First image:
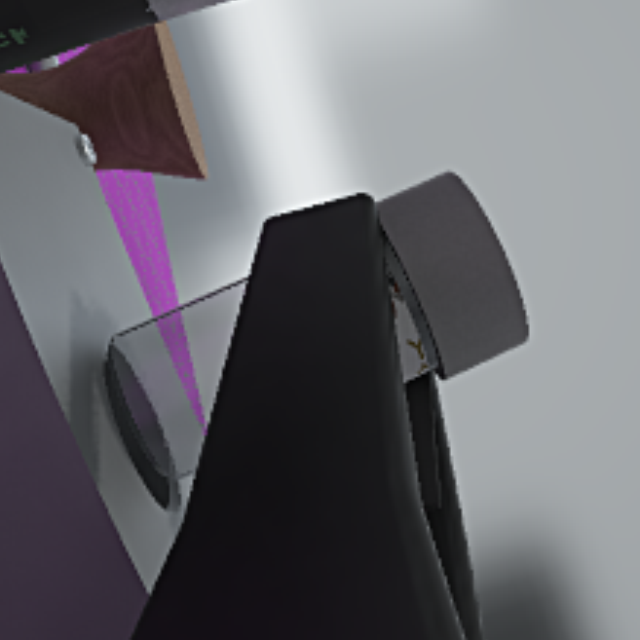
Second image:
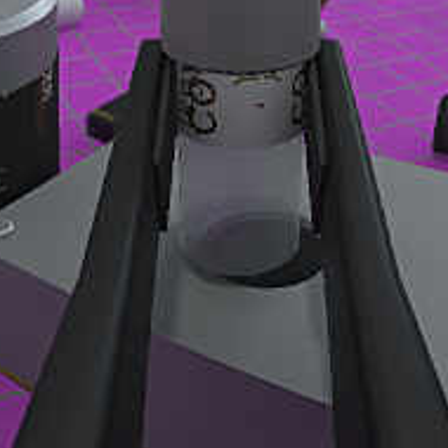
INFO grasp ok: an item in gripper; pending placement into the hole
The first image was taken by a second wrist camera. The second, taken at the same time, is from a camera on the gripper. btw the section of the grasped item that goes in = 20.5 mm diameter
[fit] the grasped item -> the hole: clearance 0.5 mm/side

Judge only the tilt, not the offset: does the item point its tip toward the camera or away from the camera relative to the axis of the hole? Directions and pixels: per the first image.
Toward
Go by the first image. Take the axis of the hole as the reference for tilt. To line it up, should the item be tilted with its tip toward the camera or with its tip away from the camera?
Tilt it 1.9° with its tip away from the camera.
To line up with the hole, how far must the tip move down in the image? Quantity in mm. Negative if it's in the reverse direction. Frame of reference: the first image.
3
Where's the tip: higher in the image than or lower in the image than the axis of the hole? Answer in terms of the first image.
Higher
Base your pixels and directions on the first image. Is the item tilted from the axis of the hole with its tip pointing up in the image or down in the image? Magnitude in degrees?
Down, 1.5°
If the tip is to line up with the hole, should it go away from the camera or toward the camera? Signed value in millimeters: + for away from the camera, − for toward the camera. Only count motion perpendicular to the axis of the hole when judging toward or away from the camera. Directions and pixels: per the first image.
4
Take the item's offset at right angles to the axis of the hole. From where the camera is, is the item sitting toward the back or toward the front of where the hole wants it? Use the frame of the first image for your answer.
front
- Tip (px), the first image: [139, 410]
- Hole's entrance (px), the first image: [143, 431]
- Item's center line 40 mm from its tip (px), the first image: [422, 285]
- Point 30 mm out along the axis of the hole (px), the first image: [351, 347]
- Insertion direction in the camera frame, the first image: [-0.92, 0.38, -0.05]
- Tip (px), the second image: [239, 245]
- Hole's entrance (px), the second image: [266, 246]
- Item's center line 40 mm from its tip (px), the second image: [240, 27]
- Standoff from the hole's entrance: 2 mm
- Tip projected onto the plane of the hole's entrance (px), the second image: [239, 252]
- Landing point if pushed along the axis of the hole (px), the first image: [128, 414]
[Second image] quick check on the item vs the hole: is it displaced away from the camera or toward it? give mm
toward the camera, 2 mm
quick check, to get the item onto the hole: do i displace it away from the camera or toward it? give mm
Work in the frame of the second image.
away from the camera, 2 mm
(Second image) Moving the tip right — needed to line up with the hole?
Yes
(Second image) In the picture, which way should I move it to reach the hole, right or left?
right
